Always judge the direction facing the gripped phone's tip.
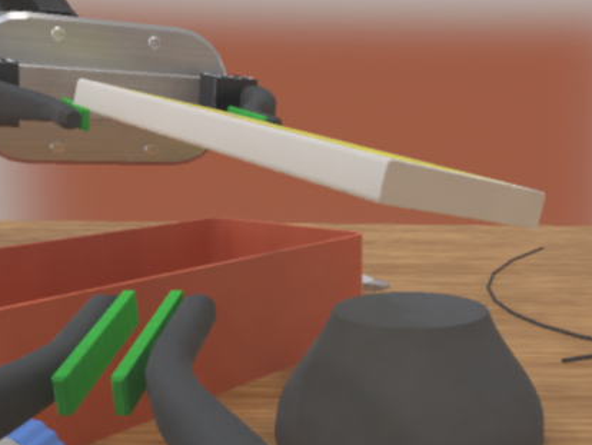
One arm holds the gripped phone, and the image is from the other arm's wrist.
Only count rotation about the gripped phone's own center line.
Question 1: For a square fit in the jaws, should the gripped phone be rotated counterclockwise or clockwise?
counterclockwise
